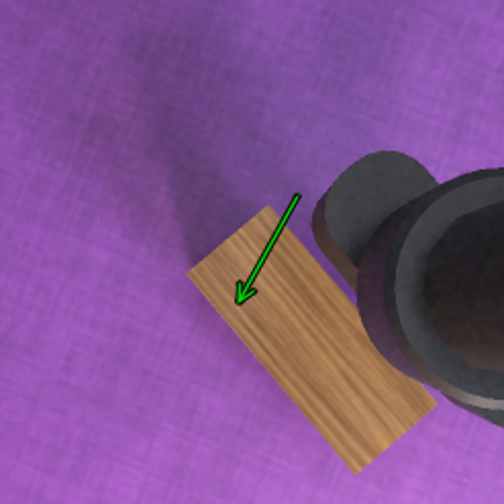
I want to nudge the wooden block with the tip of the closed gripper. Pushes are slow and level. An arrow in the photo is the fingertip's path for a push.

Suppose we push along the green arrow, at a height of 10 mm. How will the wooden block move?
It slides, and turns counterclockwise by about 35° (seen from above).
